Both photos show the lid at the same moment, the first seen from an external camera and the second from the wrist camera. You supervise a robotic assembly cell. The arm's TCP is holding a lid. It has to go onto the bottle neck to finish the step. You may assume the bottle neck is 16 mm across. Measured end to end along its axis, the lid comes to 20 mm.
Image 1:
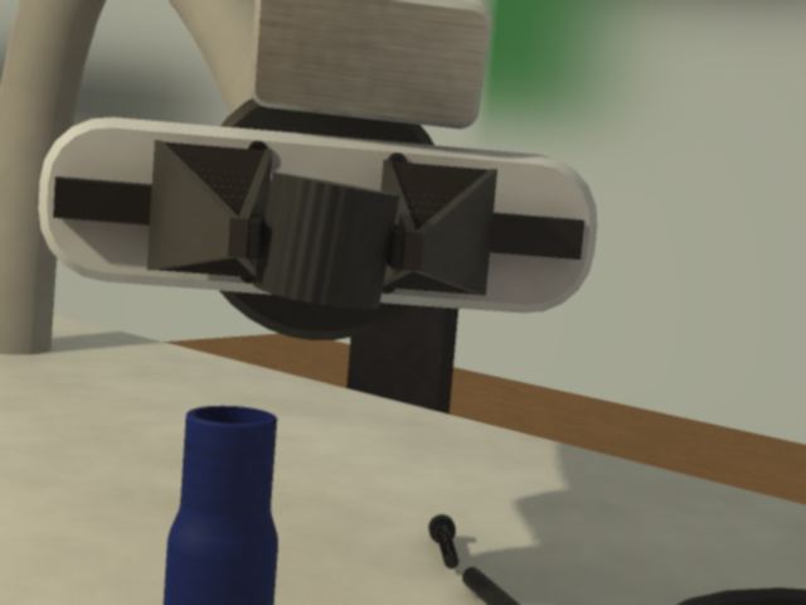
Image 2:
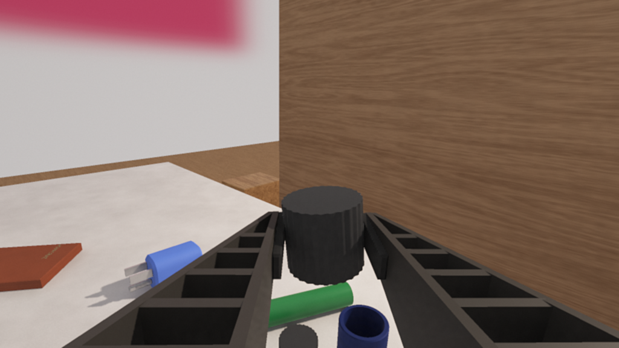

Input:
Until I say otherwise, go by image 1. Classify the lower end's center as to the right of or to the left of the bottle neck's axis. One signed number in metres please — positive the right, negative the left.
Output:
+0.013

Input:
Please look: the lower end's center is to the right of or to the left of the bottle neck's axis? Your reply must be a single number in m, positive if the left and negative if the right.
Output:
-0.013

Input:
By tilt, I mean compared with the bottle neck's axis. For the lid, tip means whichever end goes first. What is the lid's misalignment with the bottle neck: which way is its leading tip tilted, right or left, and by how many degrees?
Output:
Left, 6 degrees

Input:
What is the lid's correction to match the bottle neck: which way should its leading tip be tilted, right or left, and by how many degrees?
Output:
Right, 6 degrees
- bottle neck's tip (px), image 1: (232,415)
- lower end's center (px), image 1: (316,295)
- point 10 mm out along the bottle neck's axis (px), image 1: (235,359)
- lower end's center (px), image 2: (325,261)
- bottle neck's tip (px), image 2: (363,321)
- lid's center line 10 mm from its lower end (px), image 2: (323,230)
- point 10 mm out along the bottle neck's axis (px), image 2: (366,294)
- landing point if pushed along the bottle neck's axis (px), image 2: (322,323)
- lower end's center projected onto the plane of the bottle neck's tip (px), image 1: (307,418)
